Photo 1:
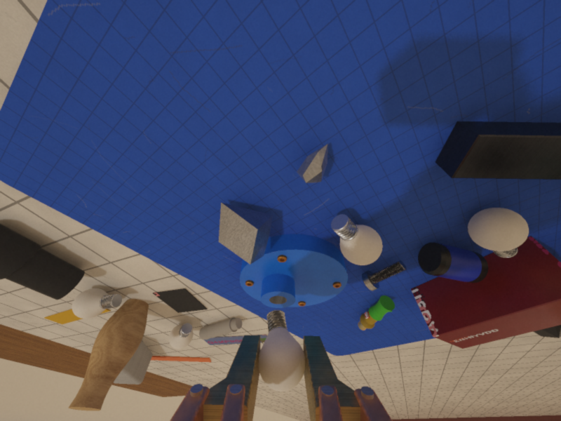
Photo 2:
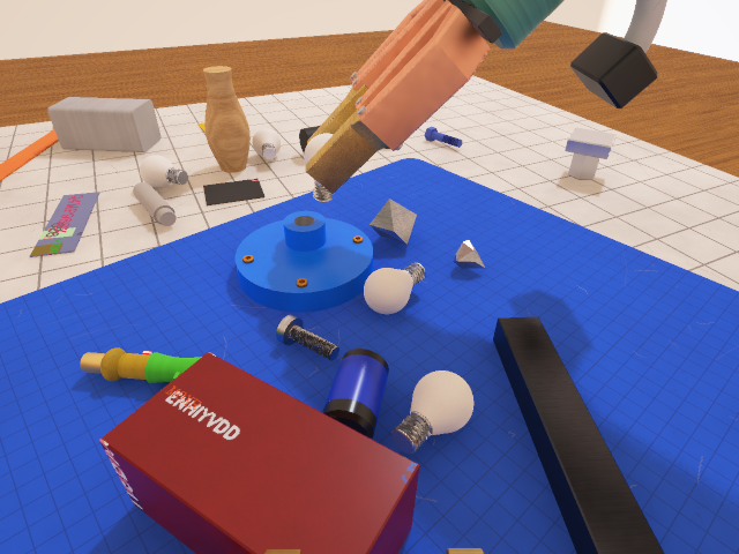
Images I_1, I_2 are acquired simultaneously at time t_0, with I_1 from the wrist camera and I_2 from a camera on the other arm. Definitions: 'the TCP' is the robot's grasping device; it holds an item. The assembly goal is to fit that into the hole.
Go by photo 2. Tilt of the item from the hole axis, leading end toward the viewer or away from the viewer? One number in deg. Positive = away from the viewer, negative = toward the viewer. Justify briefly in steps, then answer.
Leading end at (322, 196)
30 mm back along its center line: (327, 152)
If it were straight, that would be at (320, 148)
The difference has a component of 3.2 px toward the viewer
At about 0.68 px/mm, that's 3.2 / 0.68 = 4.7 mm
Its rear end leans asin(4.7 / 30) = 9° that way, so its leading end points away from the viewer
=> 9
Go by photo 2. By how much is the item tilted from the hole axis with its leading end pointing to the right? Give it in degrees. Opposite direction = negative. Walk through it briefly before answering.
Leading end at (322, 196)
30 mm back along its center line: (327, 152)
If it were straight, that would be at (320, 148)
The difference has a component of 6.9 px to the right
At about 1.78 px/mm, that's 6.9 / 1.78 = 3.9 mm
Its rear end leans asin(3.9 / 30) = 7° that way, so its leading end points to the left
=> -7
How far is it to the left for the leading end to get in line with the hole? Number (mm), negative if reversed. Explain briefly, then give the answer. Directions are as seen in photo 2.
Leading end at (322, 196), hole at (304, 220)
Gap along the axis ≈ 15.5 mm
Pushed straight in, it lands at (323, 219)
Its miss has a component of 19.6 px to the right
Scale that way ≈ 1.62 px/mm
Offset = 19.6 / 1.62 = 12.1 mm
=> 12.1
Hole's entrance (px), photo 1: (278, 300)
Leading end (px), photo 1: (275, 314)
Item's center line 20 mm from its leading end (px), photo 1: (279, 347)
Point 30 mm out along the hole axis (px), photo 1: (277, 345)
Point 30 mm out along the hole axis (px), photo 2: (300, 175)
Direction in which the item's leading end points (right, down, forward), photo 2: [-0.16, 0.70, 0.69]
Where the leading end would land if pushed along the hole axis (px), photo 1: (276, 292)
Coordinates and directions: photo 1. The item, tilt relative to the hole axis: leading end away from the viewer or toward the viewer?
Away
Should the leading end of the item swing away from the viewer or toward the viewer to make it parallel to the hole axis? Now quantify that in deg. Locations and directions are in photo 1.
Toward, 8°
